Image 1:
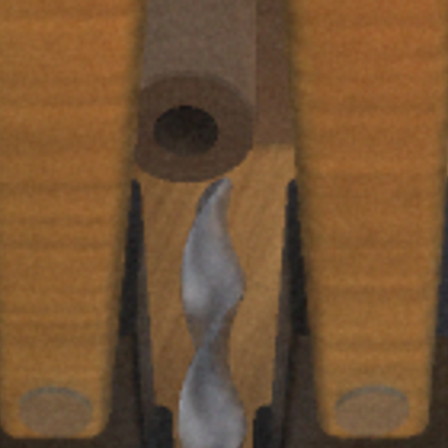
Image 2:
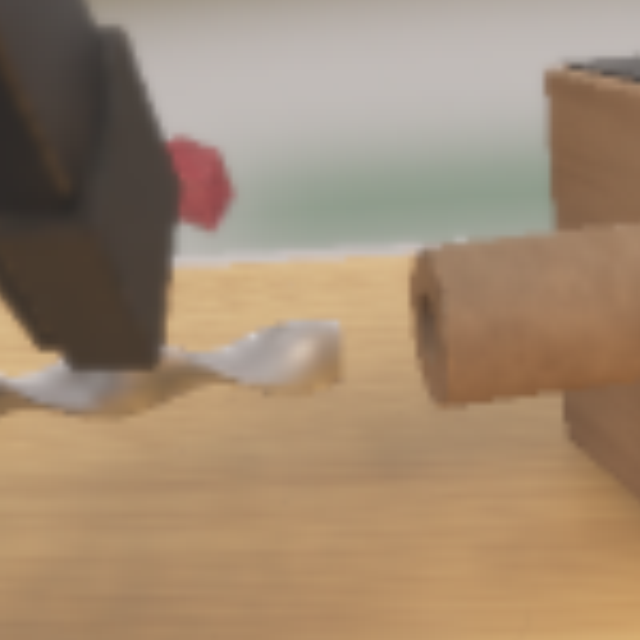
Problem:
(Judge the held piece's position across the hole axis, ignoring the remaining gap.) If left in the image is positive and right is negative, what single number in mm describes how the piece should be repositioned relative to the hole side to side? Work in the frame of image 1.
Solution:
+3.0 mm

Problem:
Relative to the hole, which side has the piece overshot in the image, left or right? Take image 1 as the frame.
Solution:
Right

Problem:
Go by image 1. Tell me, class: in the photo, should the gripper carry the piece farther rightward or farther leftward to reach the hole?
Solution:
It should carry it farther leftward.
